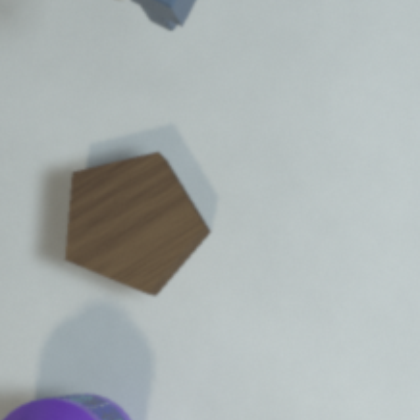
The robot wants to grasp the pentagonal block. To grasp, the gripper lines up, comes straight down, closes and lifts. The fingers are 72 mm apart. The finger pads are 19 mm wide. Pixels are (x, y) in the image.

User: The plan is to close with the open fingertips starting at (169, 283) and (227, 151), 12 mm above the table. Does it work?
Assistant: No
